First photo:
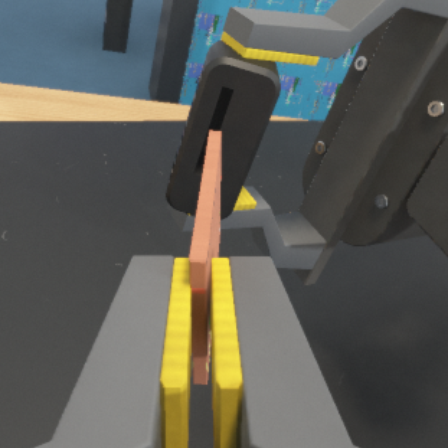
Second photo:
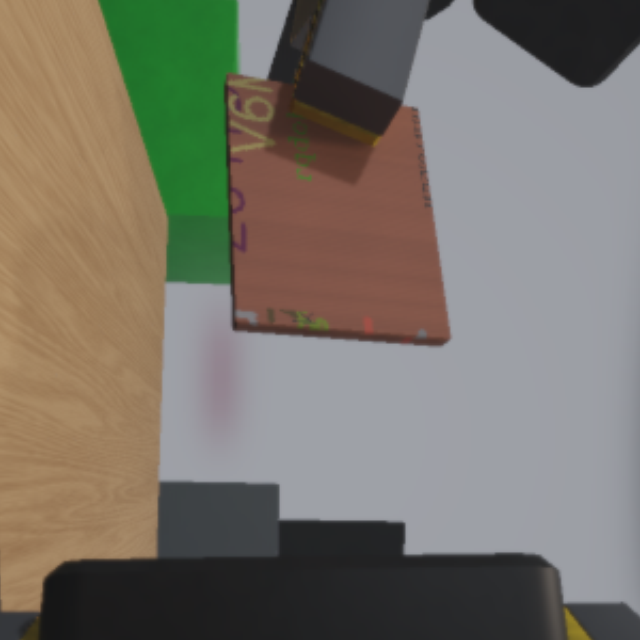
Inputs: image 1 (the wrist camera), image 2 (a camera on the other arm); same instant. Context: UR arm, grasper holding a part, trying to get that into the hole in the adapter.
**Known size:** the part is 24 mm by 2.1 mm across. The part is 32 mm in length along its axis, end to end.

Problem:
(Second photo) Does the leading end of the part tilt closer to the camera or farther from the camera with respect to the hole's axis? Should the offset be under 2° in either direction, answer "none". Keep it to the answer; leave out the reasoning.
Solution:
none
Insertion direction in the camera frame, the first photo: [0.09, -0.45, 0.89]

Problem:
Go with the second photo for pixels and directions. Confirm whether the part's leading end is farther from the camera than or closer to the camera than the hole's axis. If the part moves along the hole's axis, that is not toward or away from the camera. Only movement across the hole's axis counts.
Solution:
Closer

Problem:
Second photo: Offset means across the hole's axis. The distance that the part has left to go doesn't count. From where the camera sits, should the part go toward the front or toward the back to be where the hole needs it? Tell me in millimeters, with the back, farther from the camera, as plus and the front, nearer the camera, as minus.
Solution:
+1.2 mm
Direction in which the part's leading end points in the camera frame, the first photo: [0.10, -0.49, 0.86]

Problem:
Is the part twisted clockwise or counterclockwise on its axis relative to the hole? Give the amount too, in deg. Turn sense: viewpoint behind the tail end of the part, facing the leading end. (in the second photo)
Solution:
Counterclockwise, 16.6°

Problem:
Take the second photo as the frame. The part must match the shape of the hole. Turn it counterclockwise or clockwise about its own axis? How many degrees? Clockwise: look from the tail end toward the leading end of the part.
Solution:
Clockwise, 16.6°
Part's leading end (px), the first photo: [215, 185]
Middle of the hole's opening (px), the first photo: [212, 134]
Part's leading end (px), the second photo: [345, 336]
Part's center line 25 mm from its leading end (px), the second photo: [328, 143]
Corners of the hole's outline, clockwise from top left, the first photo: [222, 86], [234, 89], [203, 177], [193, 174]
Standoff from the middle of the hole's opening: 24.3 mm
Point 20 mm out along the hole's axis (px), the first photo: [207, 178]
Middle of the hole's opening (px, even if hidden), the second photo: [335, 570]

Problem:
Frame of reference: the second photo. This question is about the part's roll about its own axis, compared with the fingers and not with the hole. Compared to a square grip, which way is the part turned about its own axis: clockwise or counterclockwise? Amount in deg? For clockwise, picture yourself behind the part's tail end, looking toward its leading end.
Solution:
Counterclockwise, 0.7°
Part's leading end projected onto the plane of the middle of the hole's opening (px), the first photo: [220, 129]

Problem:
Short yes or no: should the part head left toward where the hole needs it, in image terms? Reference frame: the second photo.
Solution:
Yes

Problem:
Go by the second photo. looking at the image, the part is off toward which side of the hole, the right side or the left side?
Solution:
the right side
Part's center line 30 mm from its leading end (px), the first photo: [200, 316]
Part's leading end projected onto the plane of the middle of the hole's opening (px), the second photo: [354, 568]

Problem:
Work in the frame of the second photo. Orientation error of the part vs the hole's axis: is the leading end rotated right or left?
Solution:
Right

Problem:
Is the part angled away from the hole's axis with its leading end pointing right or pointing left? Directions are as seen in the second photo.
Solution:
Right
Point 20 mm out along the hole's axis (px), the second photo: [329, 379]
